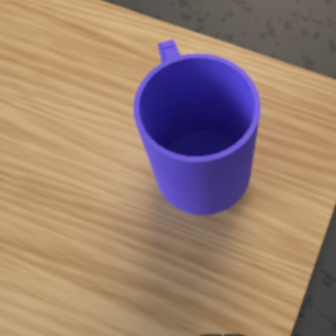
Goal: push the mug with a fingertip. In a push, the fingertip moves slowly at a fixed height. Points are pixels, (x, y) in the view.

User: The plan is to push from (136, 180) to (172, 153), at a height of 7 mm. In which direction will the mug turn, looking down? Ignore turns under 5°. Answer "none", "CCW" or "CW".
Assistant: CW
